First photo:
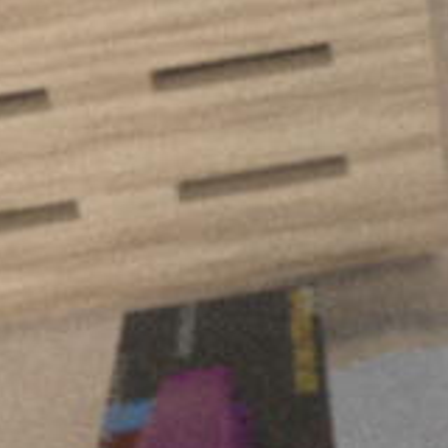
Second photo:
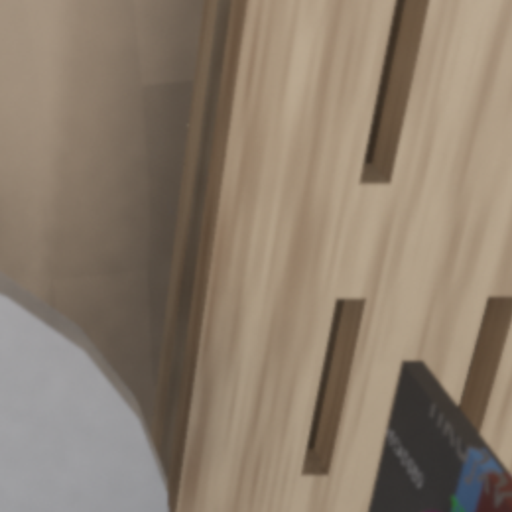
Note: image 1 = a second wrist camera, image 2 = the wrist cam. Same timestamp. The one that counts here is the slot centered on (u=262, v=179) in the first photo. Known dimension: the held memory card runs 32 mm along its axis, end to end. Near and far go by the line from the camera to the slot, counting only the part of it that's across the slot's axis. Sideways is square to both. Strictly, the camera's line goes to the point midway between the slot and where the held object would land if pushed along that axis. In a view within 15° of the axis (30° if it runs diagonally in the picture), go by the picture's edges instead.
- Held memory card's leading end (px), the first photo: [222, 302]
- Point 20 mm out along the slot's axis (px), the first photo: [267, 253]
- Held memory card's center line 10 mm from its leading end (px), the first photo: [219, 354]
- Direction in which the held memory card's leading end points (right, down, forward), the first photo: [-0.08, -0.38, 0.92]
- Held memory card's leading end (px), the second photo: [388, 460]
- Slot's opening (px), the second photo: [332, 390]
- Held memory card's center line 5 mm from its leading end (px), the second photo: [404, 486]
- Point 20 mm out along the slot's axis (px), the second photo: [384, 480]
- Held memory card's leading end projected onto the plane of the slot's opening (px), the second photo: [319, 347]
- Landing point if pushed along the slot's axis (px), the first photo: [223, 201]
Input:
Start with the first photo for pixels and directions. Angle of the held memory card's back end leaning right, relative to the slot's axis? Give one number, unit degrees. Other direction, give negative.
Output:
-1
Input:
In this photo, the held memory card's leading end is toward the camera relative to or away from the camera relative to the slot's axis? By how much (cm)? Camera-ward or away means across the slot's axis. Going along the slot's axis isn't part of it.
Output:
Away, 0.35 cm
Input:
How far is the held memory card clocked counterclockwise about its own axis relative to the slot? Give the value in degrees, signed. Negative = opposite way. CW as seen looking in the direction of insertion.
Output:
0
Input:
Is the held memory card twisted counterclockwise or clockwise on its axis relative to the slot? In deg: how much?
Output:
0 degrees
